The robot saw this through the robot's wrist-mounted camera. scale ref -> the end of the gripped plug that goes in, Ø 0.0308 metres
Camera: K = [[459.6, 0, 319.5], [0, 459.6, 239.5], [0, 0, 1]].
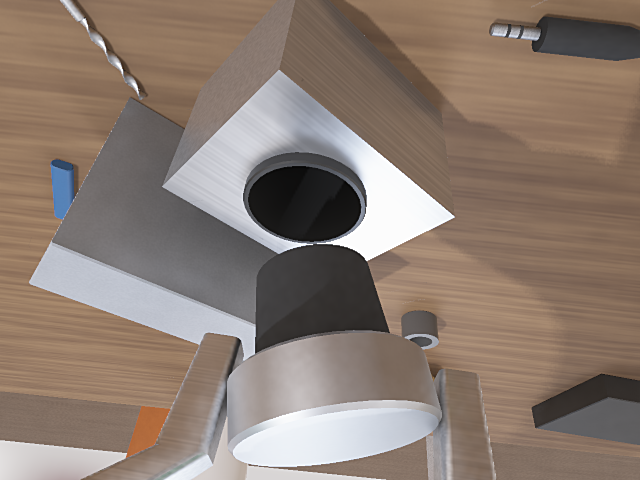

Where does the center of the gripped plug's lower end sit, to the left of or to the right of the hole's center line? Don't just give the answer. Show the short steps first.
Leading end at (313, 277), hole at (304, 207)
Gap along the axis ≈ 22.0 mm
Pushed straight in, it lands at (320, 211)
Its miss has a component of 15.9 px right
Scale that way ≈ 3.59 px/mm
Offset = 15.9 / 3.59 = 4.4 mm
So: Right

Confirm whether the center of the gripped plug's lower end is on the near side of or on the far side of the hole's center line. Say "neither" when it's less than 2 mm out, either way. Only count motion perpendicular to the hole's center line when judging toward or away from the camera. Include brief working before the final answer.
Leading end at (313, 277), hole at (304, 207)
Gap along the axis ≈ 22.0 mm
Pushed straight in, it lands at (320, 211)
Its miss has a component of 1.6 px to the far side
Scale that way ≈ 2.35 px/mm
Offset = 1.6 / 2.35 = 0.7 mm
So: neither

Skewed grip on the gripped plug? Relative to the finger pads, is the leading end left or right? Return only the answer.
Left
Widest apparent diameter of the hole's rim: 113 px
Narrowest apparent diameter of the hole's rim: 75 px
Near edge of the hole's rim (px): (308, 166)
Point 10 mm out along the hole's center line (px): (300, 235)
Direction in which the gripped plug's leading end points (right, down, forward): [-0.13, -0.80, 0.59]
